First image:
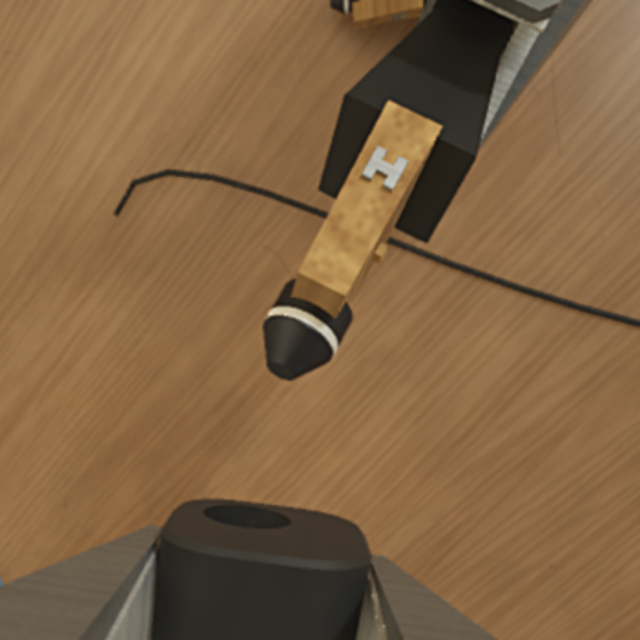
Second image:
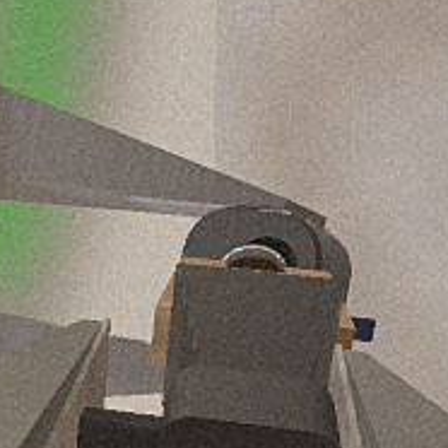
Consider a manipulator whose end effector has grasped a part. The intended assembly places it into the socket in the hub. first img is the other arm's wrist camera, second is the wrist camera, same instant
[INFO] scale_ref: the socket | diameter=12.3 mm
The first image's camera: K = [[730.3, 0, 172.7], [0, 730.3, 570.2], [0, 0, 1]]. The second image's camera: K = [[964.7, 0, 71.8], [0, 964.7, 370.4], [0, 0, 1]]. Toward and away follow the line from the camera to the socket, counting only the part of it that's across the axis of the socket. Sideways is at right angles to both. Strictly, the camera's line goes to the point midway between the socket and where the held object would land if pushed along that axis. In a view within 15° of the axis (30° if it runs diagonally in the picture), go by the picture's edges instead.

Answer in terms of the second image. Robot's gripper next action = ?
Tilt the part's rear end 15 degrees up in the image and 31 degrees away from the camera, pivoting on its tip. Shift the part 1 mm up in the image and 7 mm away from the camera. Then guide it straight in.
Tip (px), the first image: (280, 371)
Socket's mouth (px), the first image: (247, 516)
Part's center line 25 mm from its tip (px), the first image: (362, 223)
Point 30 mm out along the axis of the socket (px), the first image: (276, 286)
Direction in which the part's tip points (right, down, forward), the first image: [-0.48, 0.87, -0.10]
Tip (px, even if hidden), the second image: (252, 271)
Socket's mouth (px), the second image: (264, 271)
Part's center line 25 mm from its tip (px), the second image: (250, 324)
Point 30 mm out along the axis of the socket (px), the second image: (183, 241)
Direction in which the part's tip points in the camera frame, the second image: [0.18, -0.37, 0.91]
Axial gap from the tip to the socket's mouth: 19 mm
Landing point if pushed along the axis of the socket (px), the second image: (299, 287)
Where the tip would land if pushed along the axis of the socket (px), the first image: (262, 506)
